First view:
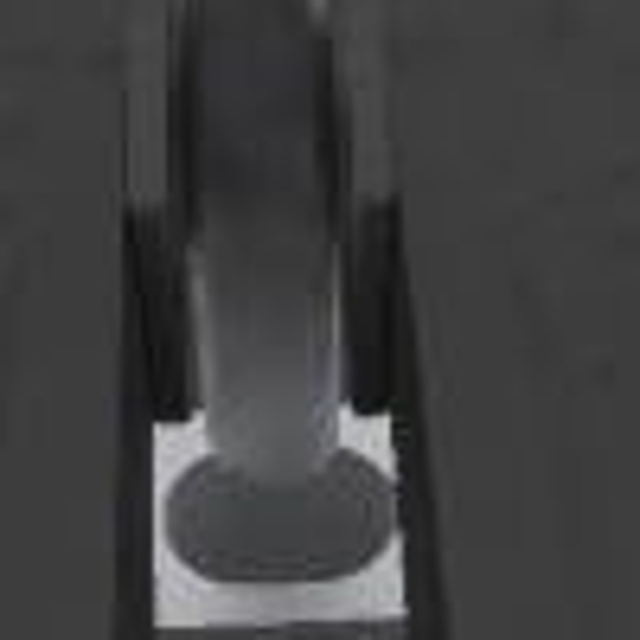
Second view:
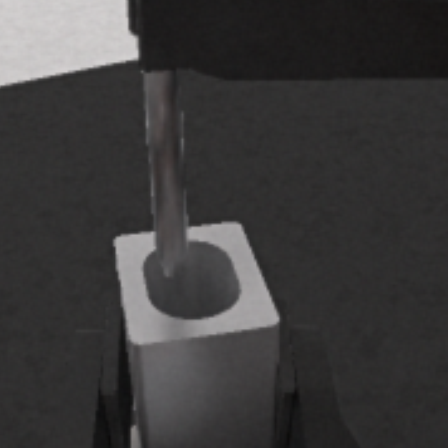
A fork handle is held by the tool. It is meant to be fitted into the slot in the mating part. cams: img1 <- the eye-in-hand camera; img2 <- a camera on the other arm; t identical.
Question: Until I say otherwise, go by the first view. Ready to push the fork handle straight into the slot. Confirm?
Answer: No. Roll the fork handle 7° counterclockwise, as seen from its rear end. Then push it straight in.

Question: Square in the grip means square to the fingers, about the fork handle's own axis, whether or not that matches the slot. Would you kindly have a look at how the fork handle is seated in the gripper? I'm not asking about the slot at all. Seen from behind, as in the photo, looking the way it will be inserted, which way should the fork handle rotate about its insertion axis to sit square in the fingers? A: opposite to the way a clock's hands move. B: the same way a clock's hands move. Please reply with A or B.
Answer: A

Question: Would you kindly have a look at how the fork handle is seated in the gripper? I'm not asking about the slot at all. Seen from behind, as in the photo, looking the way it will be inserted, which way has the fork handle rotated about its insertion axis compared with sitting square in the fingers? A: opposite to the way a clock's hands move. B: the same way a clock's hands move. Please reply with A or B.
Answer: B
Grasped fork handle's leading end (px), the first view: [273, 471]
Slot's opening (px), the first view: [280, 513]
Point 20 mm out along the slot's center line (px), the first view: [274, 351]
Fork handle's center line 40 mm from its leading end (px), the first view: [256, 74]
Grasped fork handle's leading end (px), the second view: [173, 264]
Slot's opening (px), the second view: [190, 277]
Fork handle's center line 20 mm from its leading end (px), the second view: [163, 103]
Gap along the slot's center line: 2 mm
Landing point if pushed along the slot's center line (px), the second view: [174, 281]
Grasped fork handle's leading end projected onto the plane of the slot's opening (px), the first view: [274, 488]

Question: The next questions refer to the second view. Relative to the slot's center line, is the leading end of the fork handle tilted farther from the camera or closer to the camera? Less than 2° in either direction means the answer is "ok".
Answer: ok
